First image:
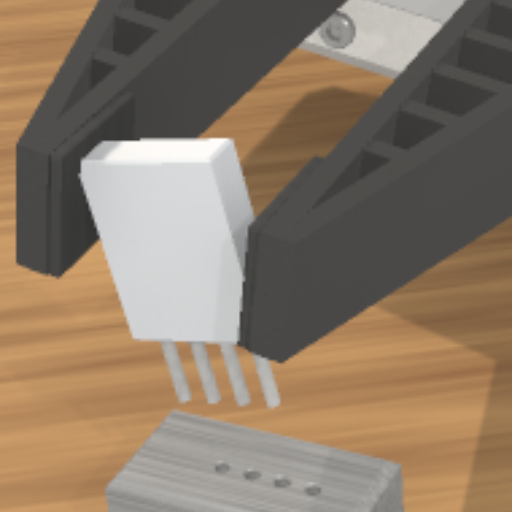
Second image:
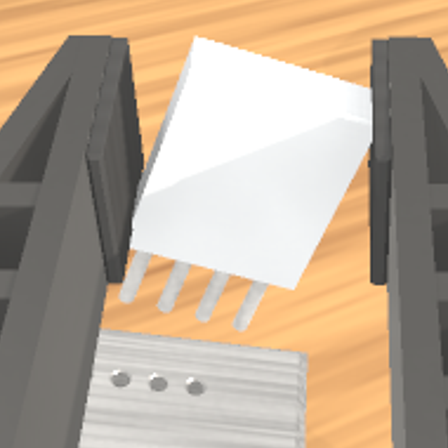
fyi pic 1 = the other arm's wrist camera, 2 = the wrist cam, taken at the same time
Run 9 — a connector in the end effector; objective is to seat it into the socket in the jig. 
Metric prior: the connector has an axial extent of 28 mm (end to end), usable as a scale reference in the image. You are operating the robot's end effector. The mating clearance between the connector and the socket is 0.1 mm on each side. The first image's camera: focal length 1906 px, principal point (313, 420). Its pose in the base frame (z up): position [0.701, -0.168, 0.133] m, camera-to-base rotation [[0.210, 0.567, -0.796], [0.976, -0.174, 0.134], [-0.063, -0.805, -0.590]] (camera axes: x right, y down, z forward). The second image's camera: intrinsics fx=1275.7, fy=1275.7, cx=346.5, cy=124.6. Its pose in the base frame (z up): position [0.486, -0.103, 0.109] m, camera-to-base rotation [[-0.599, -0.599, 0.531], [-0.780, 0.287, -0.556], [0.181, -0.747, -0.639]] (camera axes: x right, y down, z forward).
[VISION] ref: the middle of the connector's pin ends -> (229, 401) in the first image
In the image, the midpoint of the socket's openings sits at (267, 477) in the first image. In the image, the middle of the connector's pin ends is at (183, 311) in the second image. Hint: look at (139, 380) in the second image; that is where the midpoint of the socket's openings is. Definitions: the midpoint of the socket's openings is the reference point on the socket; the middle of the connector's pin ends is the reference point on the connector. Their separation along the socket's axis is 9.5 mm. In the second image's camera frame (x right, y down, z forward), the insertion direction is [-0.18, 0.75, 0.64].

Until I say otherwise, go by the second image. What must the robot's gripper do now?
Tilt the connector's top 11° left, pivoting on its leading end. Move the connector 3.1 mm left and 0.8 mm toward the camera. Then push it straight in.
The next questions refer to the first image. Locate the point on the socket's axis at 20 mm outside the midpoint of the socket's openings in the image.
(251, 315)
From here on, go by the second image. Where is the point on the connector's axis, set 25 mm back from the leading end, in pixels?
(274, 109)
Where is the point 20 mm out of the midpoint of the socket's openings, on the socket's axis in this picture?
(158, 231)
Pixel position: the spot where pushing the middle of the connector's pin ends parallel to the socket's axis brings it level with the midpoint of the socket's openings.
(173, 377)
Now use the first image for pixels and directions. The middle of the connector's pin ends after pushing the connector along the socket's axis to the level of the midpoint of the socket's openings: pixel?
(237, 475)
